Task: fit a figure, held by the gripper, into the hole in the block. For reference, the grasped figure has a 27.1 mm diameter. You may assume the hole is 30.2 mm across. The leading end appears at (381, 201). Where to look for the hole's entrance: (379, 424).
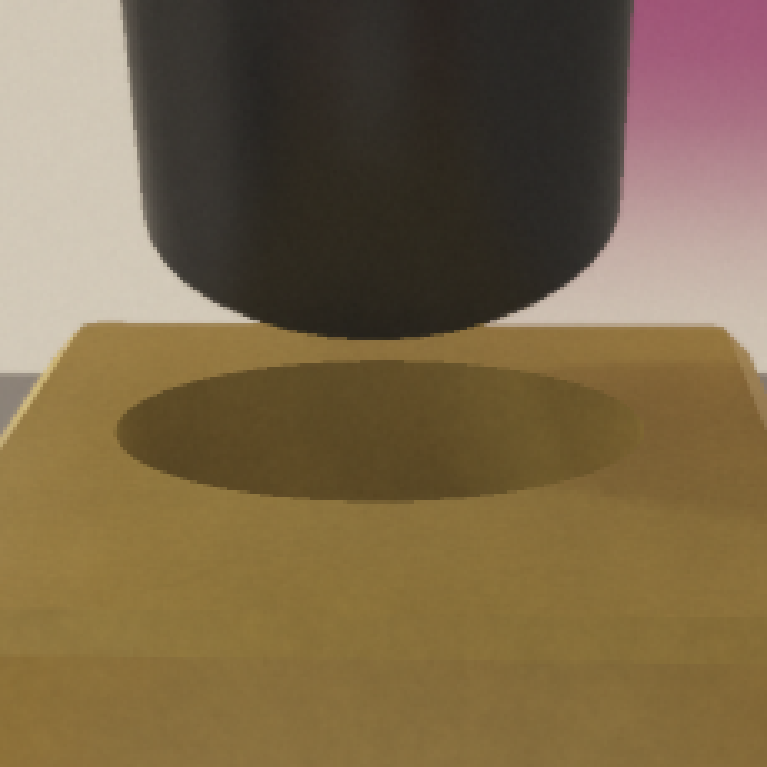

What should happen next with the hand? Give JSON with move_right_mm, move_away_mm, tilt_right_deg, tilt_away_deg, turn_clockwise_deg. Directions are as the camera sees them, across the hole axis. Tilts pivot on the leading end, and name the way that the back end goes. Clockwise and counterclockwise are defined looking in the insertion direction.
{"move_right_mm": -0.1, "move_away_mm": -3.9, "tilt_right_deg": 1, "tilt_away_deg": 23, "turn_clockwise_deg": 0}
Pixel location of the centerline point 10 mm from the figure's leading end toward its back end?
(378, 42)
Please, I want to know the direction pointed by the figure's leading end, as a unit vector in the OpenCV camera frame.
[0.03, 0.68, 0.73]
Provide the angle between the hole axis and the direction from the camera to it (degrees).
75 degrees
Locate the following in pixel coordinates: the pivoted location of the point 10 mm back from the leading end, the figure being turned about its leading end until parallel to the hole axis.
(381, 17)
